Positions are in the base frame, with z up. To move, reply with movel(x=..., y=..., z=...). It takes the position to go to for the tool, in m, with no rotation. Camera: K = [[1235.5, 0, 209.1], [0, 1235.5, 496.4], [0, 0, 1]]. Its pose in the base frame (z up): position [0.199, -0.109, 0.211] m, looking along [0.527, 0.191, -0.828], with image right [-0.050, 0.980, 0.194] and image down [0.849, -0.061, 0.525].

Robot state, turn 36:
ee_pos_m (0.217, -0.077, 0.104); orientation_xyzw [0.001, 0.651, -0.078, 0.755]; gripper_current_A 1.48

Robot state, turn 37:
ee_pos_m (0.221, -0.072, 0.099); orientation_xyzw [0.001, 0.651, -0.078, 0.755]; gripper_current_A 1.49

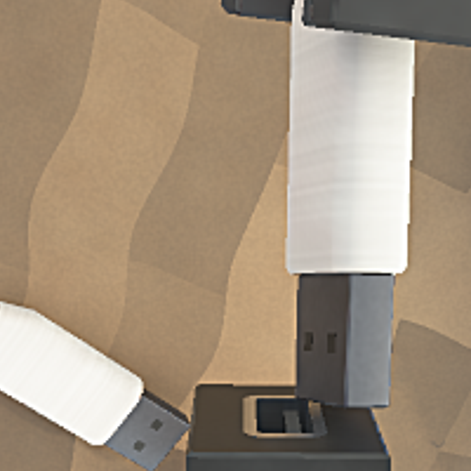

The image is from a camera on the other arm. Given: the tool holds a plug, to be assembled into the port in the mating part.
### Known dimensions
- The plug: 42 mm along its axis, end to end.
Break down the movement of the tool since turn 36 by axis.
(0.004, 0.005, -0.005)
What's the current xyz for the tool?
(0.221, -0.072, 0.099)
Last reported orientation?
[0.001, 0.651, -0.078, 0.755]
